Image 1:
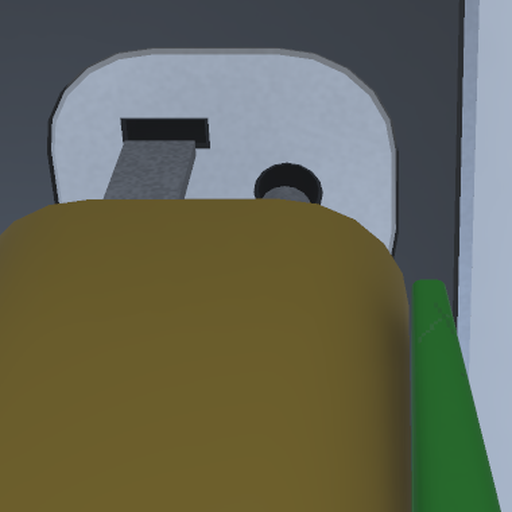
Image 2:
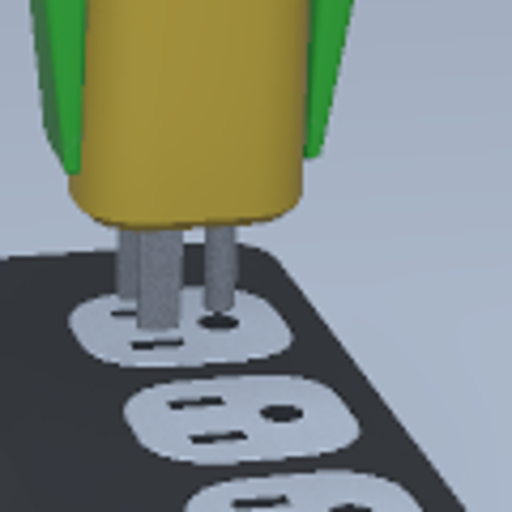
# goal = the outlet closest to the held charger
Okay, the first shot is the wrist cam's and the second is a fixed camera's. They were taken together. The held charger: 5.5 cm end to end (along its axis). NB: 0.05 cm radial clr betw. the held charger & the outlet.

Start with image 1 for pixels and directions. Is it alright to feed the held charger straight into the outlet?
Yes. It's lined up and straight, so slide it straight in.
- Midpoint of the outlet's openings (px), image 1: (225, 192)
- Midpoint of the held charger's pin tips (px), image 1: (222, 205)
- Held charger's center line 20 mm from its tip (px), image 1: (193, 338)
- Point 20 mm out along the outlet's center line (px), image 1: (196, 321)
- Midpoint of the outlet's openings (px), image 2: (180, 325)
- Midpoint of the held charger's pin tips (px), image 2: (181, 311)
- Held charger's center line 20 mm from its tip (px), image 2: (185, 186)
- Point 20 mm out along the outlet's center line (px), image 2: (184, 201)
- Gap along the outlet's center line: 2 mm
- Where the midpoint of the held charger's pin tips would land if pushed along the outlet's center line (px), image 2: (180, 325)
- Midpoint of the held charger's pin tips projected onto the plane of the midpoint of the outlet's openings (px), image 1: (225, 192)
